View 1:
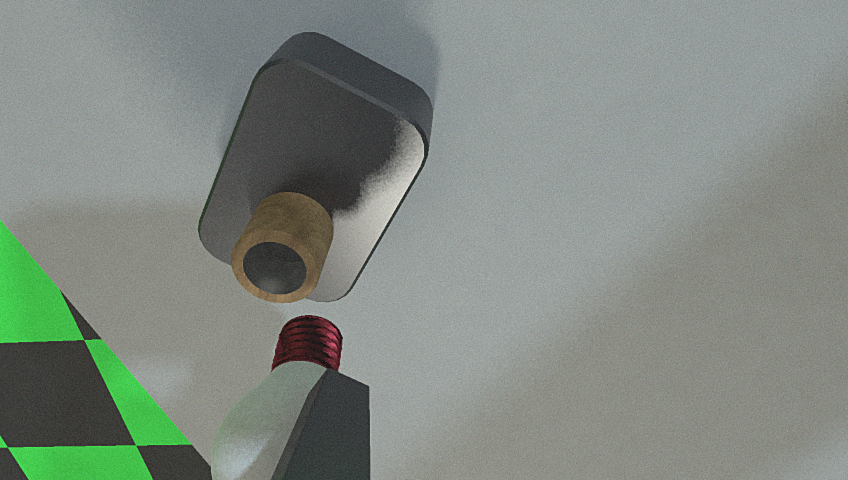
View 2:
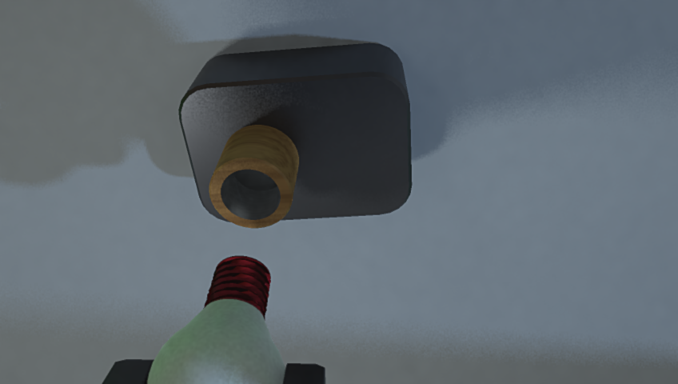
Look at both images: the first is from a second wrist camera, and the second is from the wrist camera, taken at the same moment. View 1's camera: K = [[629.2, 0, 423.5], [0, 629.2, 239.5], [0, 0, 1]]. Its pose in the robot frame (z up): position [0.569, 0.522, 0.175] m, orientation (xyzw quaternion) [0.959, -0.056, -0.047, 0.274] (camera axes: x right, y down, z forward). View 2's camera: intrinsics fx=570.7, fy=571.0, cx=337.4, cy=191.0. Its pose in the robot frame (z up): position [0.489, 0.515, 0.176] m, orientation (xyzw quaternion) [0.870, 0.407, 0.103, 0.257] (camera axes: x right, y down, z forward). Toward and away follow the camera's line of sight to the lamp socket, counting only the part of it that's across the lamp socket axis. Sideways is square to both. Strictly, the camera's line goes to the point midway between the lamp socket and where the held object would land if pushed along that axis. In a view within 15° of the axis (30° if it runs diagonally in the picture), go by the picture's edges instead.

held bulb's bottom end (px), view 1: (311, 336)
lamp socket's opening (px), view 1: (274, 268)
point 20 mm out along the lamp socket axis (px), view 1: (244, 334)
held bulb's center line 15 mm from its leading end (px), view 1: (300, 399)
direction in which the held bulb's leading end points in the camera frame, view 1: [-0.02, -0.57, 0.82]
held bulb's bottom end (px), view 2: (243, 274)
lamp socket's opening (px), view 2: (250, 195)
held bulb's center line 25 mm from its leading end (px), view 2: (219, 380)
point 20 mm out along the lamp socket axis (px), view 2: (233, 253)
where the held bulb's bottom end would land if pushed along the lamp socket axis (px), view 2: (252, 238)
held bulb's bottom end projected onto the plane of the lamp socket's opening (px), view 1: (324, 296)

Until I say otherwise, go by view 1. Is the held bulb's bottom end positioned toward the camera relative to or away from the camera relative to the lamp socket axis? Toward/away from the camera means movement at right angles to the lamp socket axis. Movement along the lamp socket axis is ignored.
away

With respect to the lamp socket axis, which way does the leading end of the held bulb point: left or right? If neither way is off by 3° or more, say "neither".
left

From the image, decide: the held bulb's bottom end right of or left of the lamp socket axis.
right
